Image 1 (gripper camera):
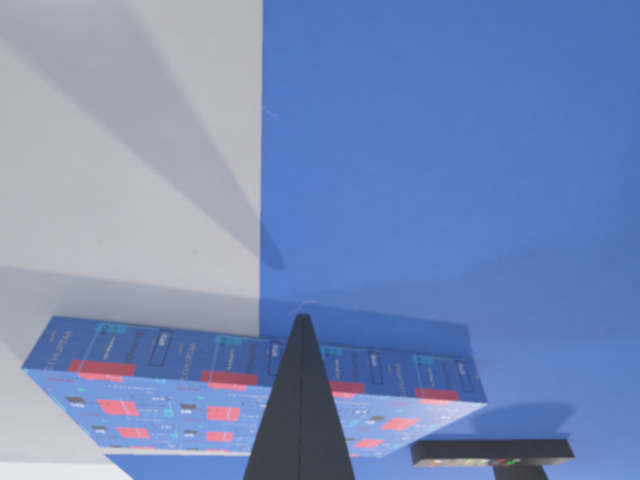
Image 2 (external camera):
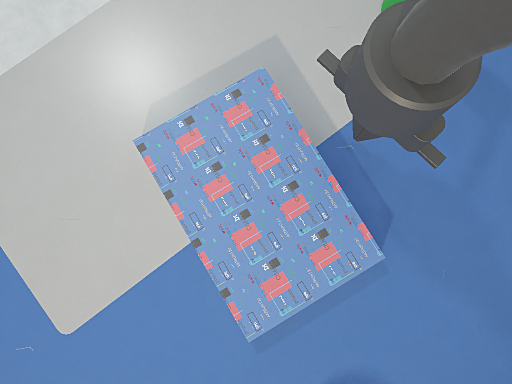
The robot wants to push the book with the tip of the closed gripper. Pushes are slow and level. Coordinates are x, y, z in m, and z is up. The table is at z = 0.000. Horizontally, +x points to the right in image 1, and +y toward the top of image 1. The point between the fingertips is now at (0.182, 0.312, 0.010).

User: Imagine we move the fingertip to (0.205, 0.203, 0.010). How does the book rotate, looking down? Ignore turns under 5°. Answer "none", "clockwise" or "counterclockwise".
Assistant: clockwise
